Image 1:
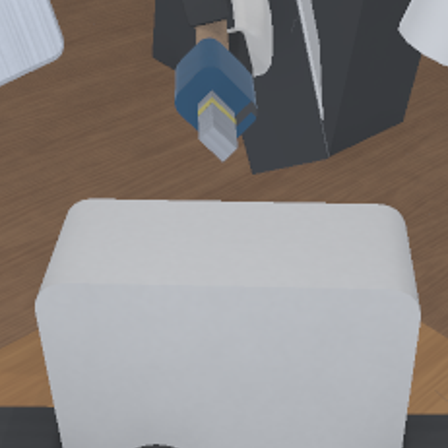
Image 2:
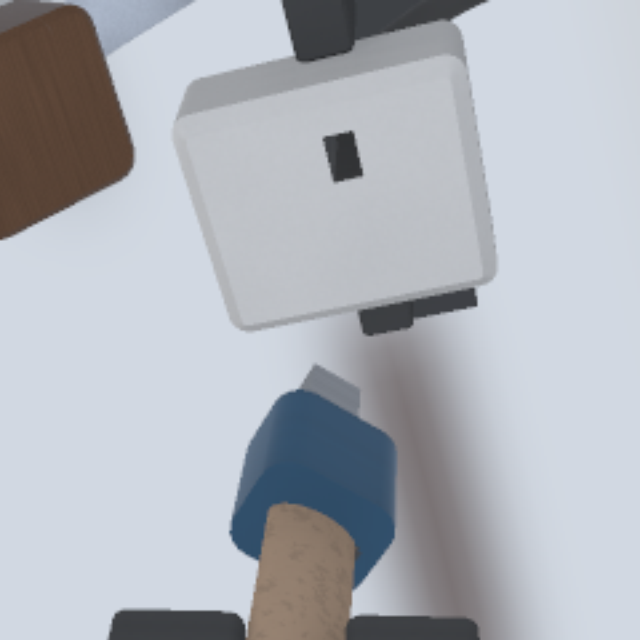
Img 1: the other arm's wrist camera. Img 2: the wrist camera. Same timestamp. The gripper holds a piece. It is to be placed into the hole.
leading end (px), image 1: (218, 144)
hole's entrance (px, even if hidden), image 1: (176, 370)
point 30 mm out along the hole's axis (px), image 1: (197, 229)
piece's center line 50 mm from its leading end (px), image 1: (211, 29)
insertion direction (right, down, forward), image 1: [-0.02, 0.68, -0.73]
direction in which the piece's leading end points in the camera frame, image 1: [0.07, 0.68, -0.73]
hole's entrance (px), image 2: (343, 157)
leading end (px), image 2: (329, 388)
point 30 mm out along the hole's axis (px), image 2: (335, 260)
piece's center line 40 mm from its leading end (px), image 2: (299, 631)
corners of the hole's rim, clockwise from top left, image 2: (323, 137), (352, 131), (363, 175), (333, 182)
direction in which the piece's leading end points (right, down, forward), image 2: [0.05, -0.61, 0.79]
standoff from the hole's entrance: 55.4 mm
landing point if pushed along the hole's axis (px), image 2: (345, 165)
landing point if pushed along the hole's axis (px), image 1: (187, 370)
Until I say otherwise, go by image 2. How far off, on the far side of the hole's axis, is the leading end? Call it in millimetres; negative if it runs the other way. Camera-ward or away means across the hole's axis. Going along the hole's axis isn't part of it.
1.1
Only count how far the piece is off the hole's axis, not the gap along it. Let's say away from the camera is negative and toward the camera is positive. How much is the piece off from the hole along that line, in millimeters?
-1.1 mm
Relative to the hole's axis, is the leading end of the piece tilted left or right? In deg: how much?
right, 1°
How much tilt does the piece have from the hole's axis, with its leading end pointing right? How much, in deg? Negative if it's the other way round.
1
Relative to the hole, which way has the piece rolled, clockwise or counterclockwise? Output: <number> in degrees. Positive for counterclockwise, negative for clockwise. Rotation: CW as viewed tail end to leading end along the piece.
46
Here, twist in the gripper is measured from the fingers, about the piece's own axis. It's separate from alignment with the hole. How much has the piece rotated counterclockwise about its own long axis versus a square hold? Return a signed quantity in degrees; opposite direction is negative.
-30
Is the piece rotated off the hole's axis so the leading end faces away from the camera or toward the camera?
away
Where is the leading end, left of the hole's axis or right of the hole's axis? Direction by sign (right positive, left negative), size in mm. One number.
0.4
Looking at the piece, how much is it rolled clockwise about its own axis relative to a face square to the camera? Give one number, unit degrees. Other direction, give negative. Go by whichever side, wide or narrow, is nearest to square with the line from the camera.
24
